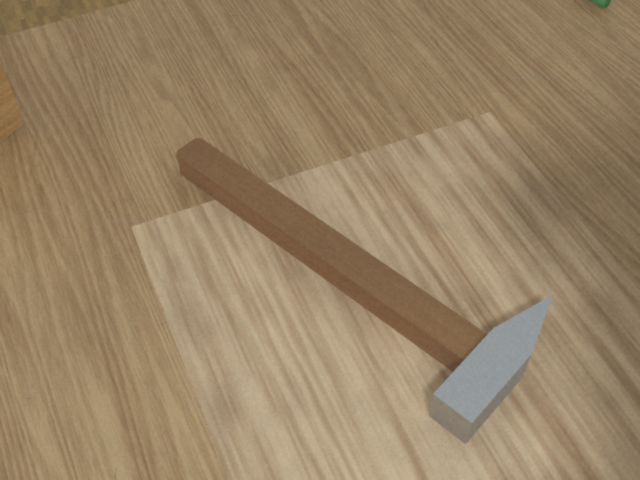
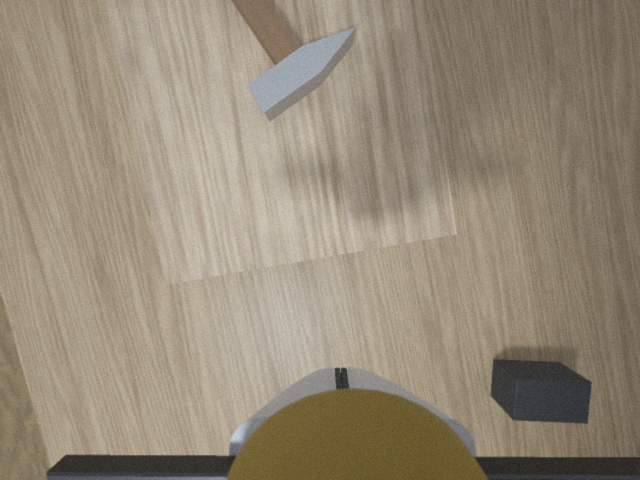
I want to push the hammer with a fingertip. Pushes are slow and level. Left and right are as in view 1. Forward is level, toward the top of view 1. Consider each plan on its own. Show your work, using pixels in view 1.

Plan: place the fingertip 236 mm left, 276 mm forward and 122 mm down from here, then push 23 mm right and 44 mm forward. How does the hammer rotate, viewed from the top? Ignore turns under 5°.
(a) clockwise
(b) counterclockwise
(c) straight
Center of mass: (464, 351)
Path: (176, 197) to (221, 144)
Looking along the push, its line passes 189 mm left of the center of mass.
Pushing on the left turns it clockwise.
Answer: a

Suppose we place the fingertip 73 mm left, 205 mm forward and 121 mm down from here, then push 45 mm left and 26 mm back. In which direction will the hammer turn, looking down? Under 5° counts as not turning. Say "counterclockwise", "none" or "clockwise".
Center of mass: (464, 351)
Path: (468, 294) to (385, 336)
Looking along the push, its line passes 28 mm right of the center of mass.
Pushing on the right turns it counterclockwise.
Answer: counterclockwise
